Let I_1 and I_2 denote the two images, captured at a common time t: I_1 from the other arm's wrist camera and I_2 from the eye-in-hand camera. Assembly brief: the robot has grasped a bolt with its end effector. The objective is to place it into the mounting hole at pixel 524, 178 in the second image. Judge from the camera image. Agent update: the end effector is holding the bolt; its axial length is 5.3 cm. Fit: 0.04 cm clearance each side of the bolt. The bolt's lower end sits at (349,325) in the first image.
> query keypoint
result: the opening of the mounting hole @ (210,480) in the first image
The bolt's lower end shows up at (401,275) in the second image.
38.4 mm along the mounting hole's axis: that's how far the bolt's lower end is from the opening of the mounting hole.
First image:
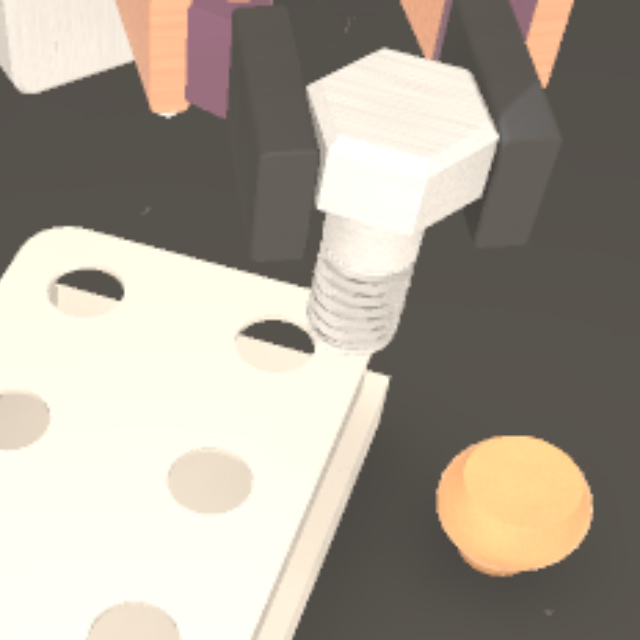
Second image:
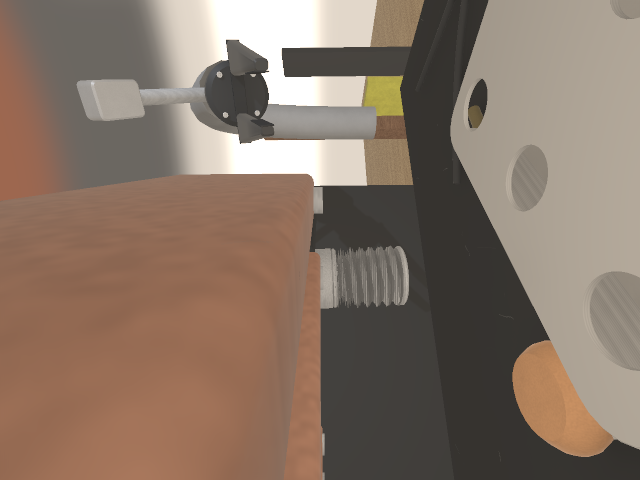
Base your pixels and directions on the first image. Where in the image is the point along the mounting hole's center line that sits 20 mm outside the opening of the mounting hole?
(214,423)
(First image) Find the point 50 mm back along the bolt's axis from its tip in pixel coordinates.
(401,114)
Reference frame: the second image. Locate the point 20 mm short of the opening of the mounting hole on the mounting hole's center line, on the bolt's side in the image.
(461,179)
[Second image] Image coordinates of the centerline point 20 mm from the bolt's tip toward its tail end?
(340,277)
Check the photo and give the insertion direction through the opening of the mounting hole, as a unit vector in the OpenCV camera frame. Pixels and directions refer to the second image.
[1.00, -0.01, 0.00]
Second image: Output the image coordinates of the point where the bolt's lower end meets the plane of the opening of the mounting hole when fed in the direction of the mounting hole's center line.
(519,274)
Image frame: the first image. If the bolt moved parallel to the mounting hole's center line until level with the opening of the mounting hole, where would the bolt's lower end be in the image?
(326,444)
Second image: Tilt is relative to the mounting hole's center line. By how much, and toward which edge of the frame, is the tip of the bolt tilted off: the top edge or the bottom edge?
2° toward the top edge
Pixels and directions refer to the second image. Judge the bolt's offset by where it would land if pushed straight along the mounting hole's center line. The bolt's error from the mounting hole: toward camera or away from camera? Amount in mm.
Away from camera, 2.2 mm.
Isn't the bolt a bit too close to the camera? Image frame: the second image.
No
